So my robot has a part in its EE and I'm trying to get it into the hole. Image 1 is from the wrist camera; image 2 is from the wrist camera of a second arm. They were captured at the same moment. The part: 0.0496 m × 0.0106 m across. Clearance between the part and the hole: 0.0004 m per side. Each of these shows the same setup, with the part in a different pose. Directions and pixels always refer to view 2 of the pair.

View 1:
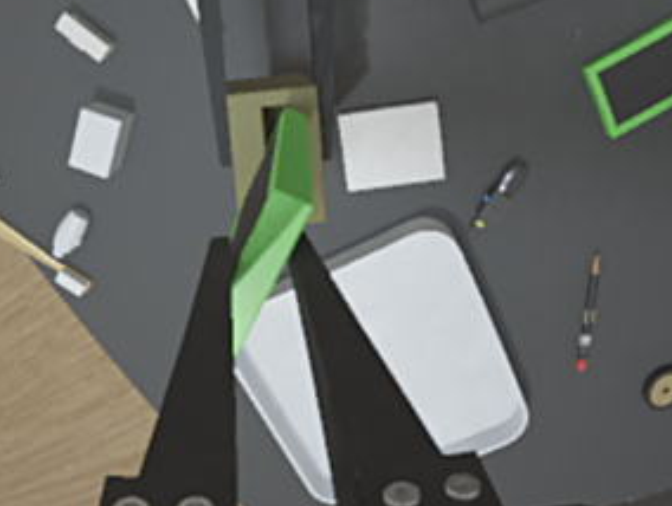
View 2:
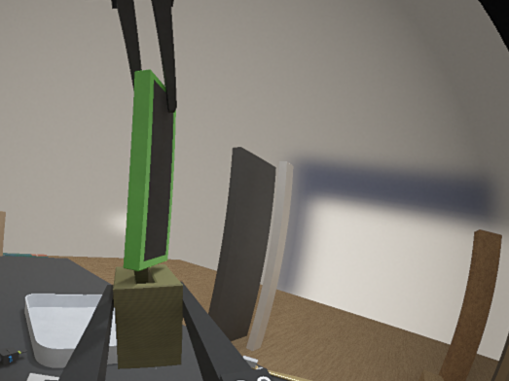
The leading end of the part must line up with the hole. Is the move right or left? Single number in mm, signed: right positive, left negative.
-3.4
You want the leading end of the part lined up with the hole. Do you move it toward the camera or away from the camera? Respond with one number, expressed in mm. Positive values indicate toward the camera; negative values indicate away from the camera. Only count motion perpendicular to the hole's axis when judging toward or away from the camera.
-1.3
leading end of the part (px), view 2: (147, 264)
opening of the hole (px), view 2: (143, 273)
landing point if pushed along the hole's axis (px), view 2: (148, 274)

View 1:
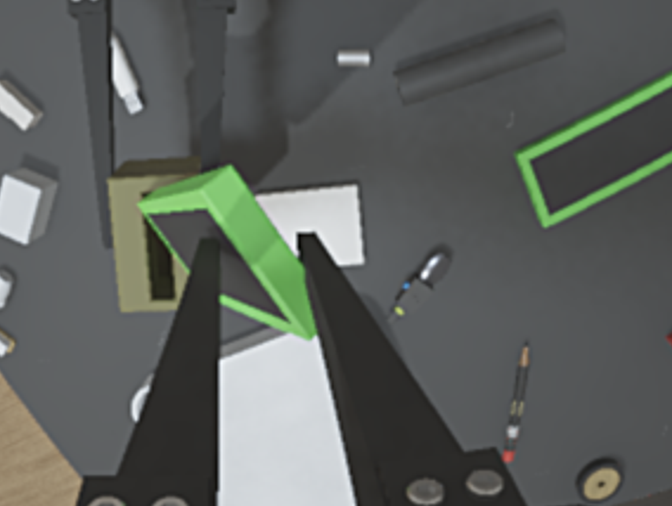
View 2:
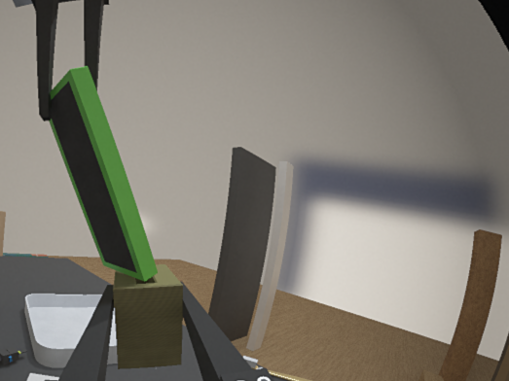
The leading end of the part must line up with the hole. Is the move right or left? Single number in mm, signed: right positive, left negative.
+9.7
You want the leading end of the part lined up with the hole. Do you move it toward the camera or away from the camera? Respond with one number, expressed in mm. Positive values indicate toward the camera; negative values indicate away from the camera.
-3.6
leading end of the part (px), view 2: (128, 269)
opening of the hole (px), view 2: (143, 273)
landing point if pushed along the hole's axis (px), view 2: (128, 275)

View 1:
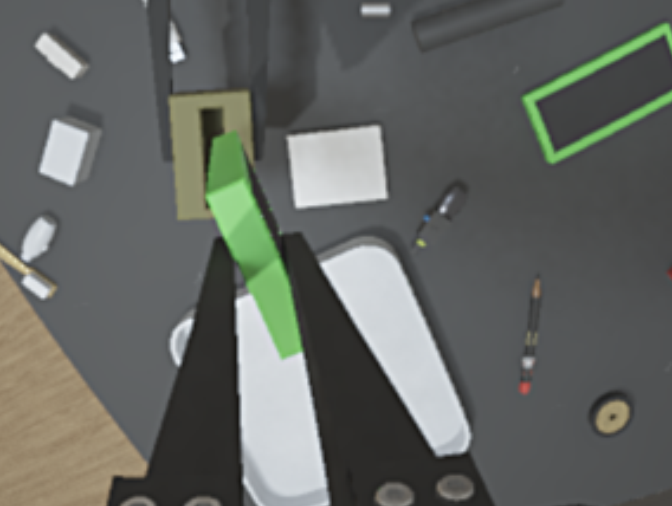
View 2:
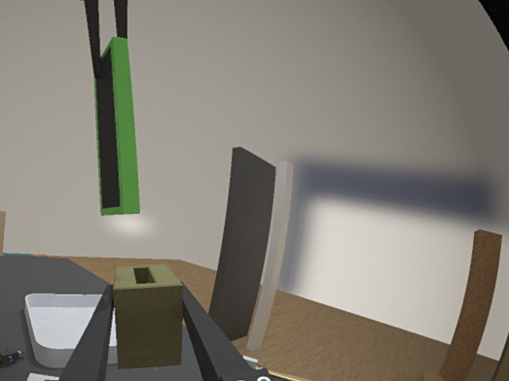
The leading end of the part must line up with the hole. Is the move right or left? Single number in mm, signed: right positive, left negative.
+14.8
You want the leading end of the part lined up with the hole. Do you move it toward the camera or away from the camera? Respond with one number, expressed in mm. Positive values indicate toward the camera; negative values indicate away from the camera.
+6.7
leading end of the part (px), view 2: (118, 214)
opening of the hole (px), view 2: (143, 273)
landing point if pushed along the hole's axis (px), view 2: (121, 272)

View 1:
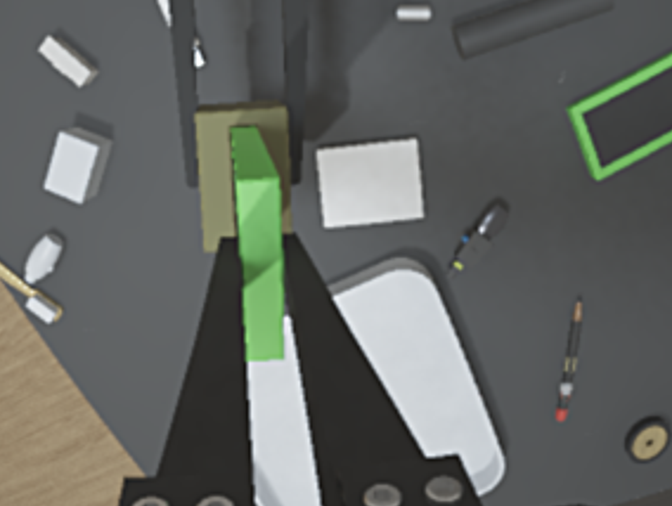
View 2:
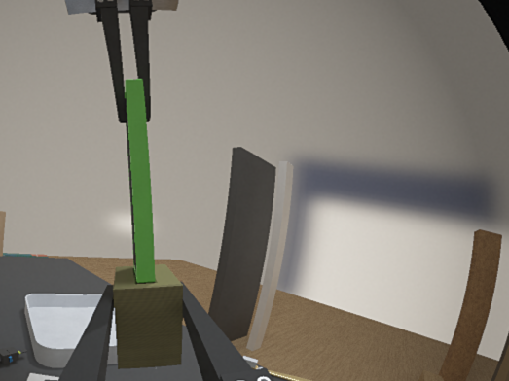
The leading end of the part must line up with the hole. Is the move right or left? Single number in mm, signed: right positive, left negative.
0.0
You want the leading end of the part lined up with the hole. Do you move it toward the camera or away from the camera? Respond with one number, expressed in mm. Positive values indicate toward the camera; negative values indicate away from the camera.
0.0
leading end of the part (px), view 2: (143, 273)
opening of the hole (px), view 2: (143, 273)
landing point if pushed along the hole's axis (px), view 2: (143, 273)

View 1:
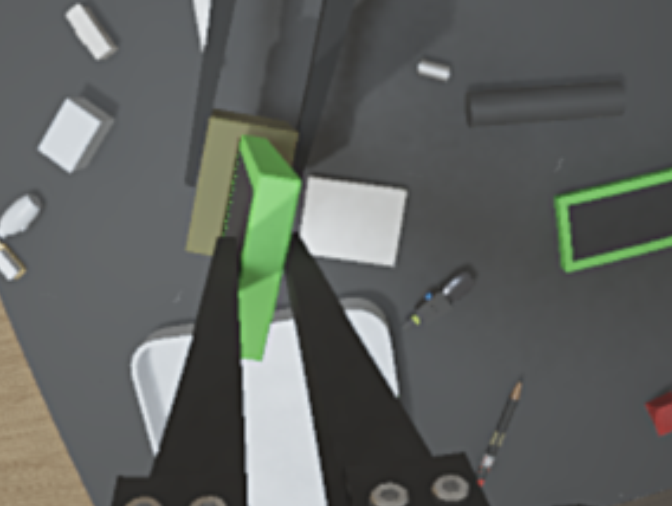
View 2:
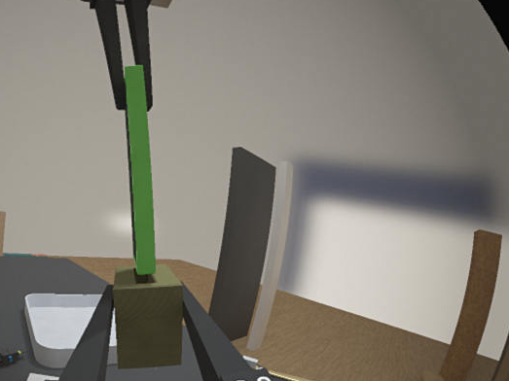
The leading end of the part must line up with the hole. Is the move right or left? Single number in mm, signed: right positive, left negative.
-0.2
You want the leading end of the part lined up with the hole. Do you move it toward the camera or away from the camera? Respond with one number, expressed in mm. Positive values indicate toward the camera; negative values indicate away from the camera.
-2.9
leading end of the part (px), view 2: (143, 264)
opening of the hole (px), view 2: (143, 273)
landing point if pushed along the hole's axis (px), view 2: (143, 274)
